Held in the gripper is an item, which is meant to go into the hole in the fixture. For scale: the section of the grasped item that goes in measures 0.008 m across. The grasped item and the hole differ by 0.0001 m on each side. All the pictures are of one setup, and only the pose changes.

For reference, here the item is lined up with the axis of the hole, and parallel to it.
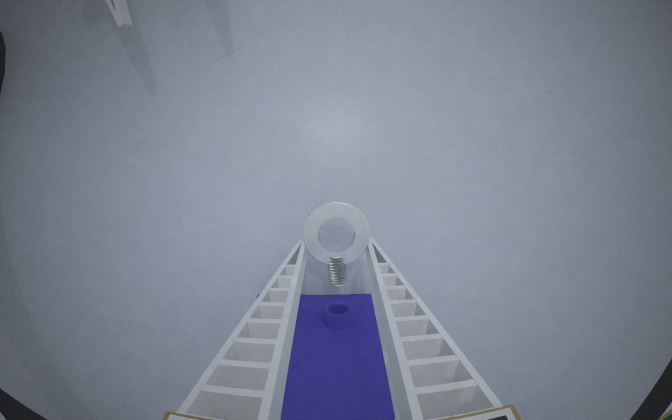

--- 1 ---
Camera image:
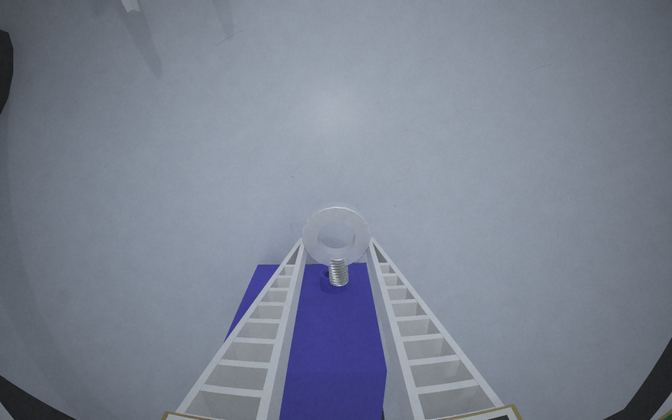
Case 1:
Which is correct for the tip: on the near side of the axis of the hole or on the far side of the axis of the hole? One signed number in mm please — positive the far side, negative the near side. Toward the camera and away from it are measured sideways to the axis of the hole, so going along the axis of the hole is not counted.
-11.0

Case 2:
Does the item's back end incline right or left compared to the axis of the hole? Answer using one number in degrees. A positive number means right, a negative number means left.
-2

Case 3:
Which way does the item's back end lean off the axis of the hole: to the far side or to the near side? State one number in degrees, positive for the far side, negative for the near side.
-5

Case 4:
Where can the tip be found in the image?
(339,281)

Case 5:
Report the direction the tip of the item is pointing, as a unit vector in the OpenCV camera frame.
[0.05, 0.92, 0.40]

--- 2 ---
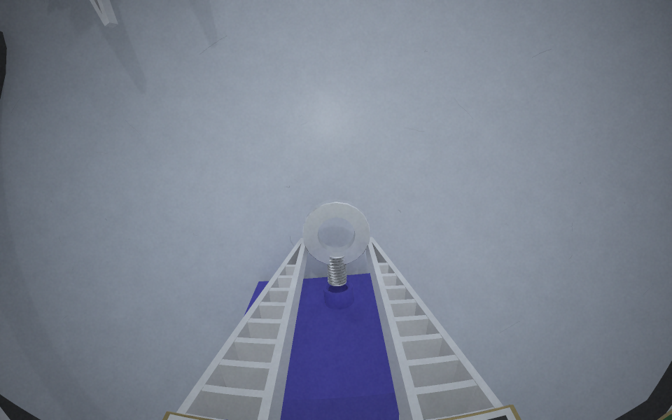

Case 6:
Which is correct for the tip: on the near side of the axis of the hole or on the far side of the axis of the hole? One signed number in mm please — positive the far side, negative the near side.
-1.5

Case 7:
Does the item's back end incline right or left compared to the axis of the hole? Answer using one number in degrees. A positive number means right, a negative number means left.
+4

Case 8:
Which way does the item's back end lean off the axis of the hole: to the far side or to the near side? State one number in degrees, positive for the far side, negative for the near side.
0

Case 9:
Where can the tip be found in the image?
(337,281)

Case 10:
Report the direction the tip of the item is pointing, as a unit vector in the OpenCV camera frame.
[0.01, 0.96, 0.28]

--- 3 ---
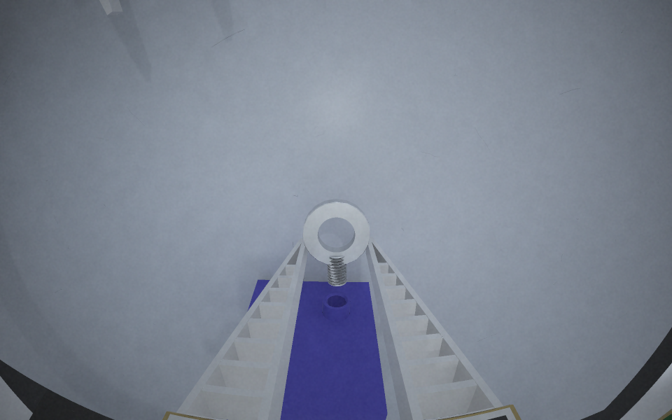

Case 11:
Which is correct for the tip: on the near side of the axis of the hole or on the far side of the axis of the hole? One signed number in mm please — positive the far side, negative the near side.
-3.2

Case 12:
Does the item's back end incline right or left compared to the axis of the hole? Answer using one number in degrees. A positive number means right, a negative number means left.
-2

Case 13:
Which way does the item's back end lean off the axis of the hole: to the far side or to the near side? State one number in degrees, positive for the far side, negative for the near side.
+8

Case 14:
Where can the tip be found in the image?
(337,281)

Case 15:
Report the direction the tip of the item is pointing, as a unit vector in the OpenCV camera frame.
[0.01, 0.96, 0.28]
